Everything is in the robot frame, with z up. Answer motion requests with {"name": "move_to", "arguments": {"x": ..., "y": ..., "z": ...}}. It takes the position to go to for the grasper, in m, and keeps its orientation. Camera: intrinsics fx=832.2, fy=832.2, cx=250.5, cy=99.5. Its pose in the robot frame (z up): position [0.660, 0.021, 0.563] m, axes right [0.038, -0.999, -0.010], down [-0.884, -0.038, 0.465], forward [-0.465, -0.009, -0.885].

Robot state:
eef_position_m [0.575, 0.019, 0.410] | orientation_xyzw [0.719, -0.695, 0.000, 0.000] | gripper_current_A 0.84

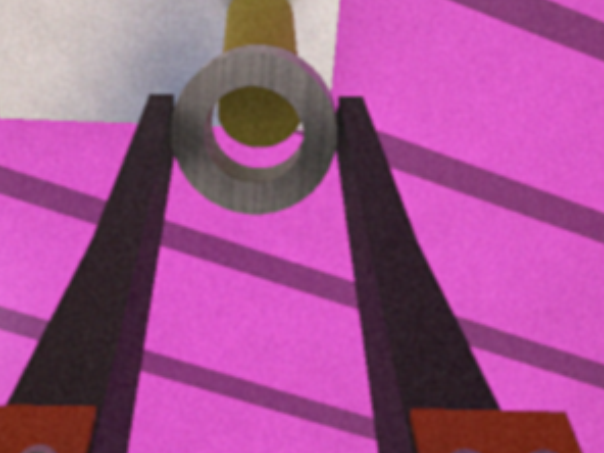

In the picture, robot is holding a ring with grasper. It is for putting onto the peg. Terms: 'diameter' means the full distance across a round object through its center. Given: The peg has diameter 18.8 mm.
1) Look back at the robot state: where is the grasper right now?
[0.575, 0.019, 0.410]
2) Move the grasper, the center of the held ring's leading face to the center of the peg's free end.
{"name": "move_to", "arguments": {"x": 0.575, "y": 0.019, "z": 0.405}}
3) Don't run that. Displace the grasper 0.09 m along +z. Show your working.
Now at [0.575, 0.019, 0.410]
Move by [0.000, 0.000, 0.090]
x: 0.575 + 0.000 = 0.575
y: 0.019 + 0.000 = 0.019
z: 0.410 + 0.090 = 0.500
Final answer: {"name": "move_to", "arguments": {"x": 0.575, "y": 0.019, "z": 0.500}}
